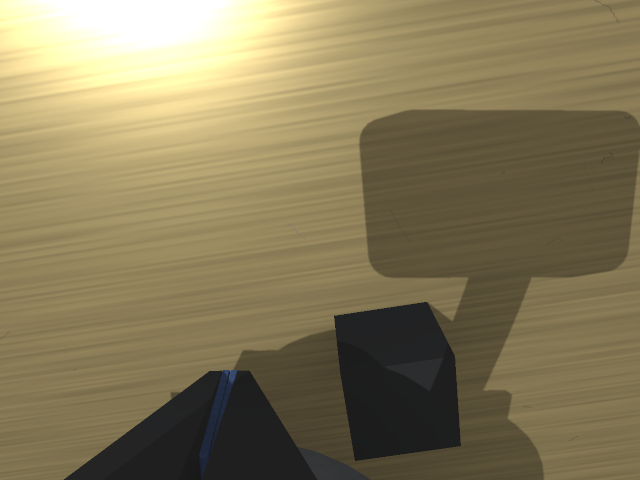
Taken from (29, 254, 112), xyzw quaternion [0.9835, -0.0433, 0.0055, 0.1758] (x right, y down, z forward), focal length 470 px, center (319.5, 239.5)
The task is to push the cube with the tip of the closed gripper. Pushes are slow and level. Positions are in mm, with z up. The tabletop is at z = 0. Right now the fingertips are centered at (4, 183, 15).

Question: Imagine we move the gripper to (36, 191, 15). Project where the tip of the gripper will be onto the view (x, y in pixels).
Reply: (360, 345)

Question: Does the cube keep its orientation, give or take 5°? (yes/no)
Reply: no

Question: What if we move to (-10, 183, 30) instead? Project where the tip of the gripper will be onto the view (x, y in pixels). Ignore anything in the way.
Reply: (156, 436)
